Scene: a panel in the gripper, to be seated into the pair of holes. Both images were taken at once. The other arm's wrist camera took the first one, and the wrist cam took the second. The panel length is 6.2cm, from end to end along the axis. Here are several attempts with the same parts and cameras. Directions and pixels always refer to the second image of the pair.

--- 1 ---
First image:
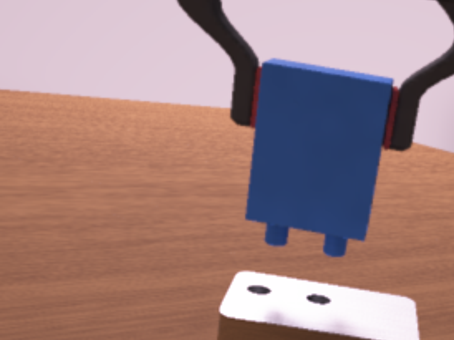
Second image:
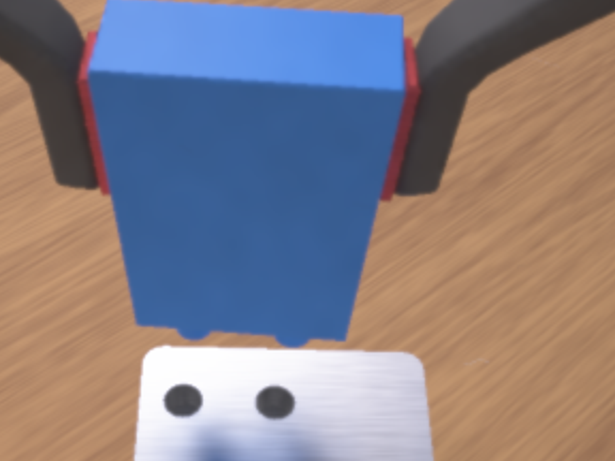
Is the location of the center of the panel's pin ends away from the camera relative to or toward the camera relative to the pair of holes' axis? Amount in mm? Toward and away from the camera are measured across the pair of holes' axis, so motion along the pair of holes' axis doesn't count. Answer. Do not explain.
9 mm away
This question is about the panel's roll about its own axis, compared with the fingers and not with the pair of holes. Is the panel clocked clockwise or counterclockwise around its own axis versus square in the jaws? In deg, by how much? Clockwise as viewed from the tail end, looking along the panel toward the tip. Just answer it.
4° clockwise
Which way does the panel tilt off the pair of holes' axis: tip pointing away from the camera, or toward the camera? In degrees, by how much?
0°
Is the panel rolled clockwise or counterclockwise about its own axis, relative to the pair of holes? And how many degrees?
4° clockwise
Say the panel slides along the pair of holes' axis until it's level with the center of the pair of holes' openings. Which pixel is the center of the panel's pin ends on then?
[242, 370]
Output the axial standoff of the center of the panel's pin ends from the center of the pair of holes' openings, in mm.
15

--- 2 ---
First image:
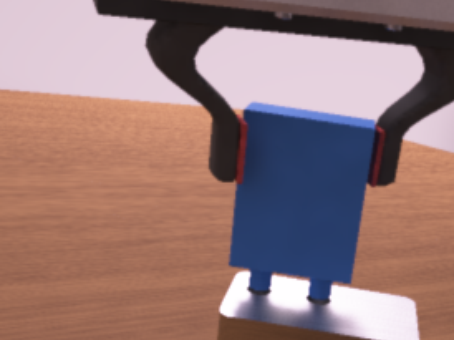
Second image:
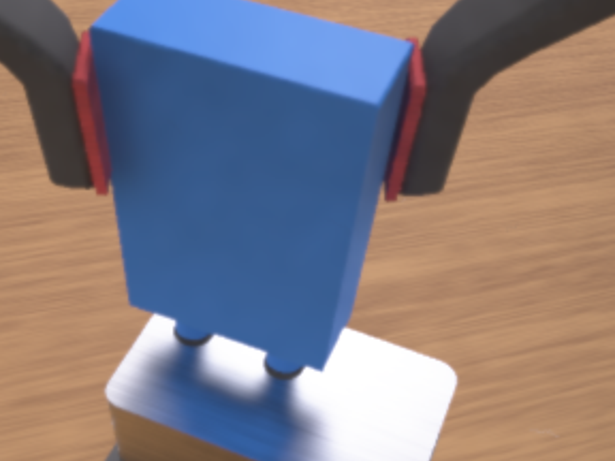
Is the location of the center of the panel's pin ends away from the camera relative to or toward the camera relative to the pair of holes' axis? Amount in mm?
0 mm
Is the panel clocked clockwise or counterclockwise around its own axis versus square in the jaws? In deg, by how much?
22° clockwise
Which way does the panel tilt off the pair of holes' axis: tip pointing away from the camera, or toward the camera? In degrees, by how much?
0°
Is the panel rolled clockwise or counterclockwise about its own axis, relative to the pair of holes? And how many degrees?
0°
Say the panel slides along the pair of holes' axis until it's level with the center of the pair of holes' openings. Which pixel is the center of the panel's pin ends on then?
[238, 346]
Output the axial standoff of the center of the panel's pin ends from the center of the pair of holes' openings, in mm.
1

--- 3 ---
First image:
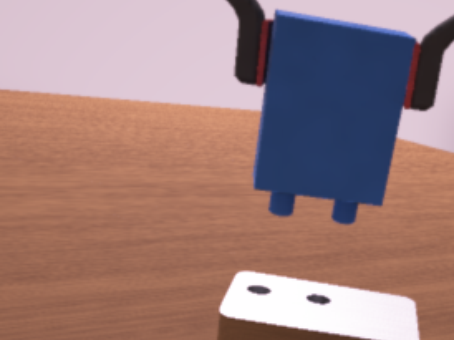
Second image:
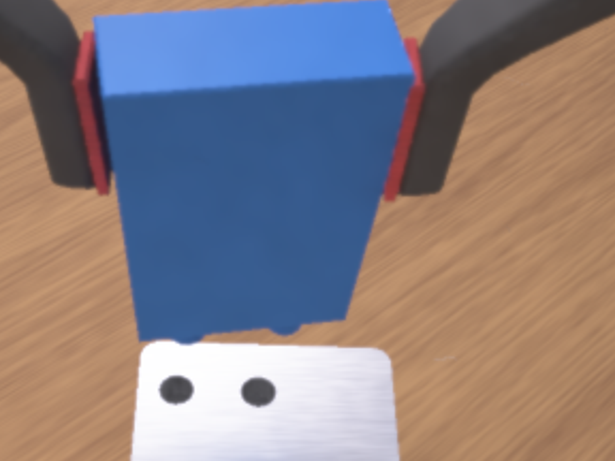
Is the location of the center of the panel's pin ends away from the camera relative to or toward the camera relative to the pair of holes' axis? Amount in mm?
4 mm toward
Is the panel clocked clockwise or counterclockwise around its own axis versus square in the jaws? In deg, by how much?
10° counterclockwise
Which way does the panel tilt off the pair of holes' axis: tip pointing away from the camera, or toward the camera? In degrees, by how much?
2° away
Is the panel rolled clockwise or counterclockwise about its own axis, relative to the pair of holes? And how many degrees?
10° counterclockwise
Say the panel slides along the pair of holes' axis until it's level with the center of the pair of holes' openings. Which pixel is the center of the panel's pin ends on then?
[233, 403]
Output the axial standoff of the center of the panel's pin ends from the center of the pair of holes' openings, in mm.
31

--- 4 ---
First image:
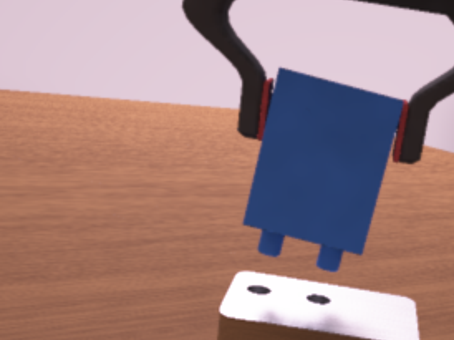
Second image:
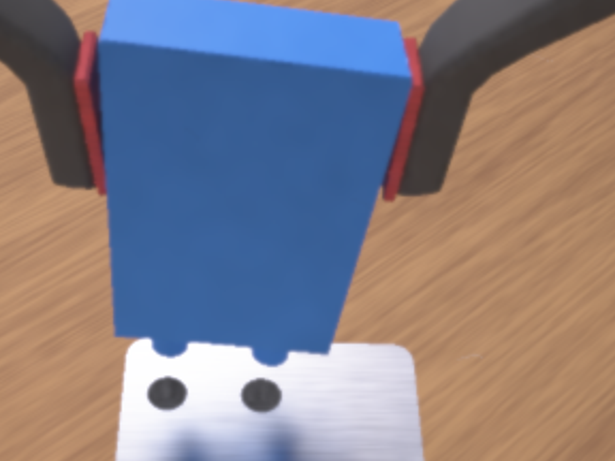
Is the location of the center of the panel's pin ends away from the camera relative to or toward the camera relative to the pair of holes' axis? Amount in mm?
3 mm away
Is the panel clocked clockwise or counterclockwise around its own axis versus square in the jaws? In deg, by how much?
0°
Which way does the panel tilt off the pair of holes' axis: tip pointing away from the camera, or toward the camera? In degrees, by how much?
8° toward
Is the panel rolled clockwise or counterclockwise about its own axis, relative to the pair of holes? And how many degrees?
0°
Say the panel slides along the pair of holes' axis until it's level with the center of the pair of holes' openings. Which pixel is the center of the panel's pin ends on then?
[220, 381]
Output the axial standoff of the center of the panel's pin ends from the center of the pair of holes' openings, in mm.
12

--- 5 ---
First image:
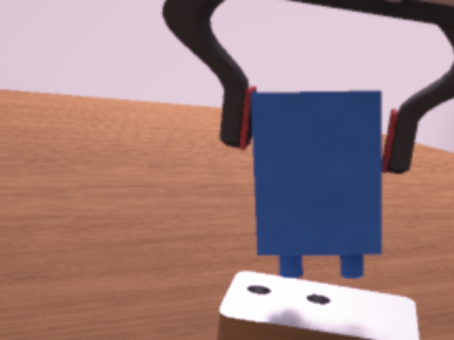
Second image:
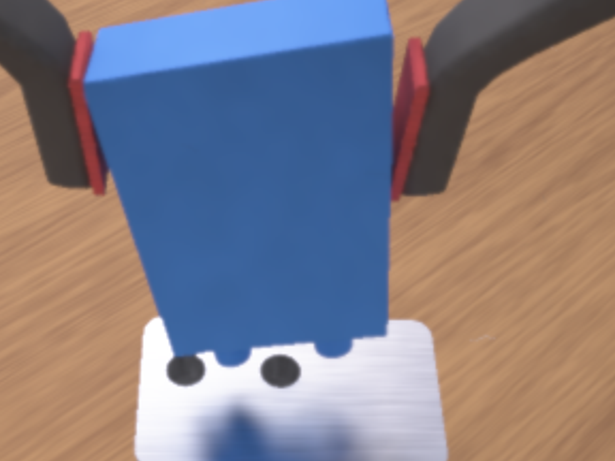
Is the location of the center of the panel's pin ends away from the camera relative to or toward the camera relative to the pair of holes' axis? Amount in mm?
1 mm toward
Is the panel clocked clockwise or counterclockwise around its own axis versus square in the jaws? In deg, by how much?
1° clockwise
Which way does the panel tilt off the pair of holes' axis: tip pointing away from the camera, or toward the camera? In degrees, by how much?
8° toward
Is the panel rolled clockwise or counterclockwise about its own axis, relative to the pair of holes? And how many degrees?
1° clockwise
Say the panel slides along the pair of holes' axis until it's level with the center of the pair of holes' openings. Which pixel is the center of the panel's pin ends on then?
[280, 376]
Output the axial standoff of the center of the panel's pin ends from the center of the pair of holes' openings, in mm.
9
